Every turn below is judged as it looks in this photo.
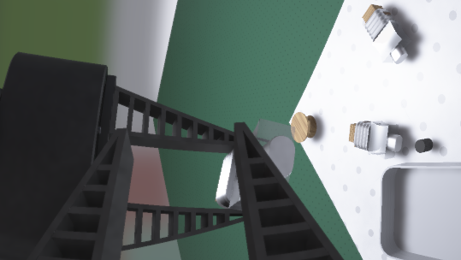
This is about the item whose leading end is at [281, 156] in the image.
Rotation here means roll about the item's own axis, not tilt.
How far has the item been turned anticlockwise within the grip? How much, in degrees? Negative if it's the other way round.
-12
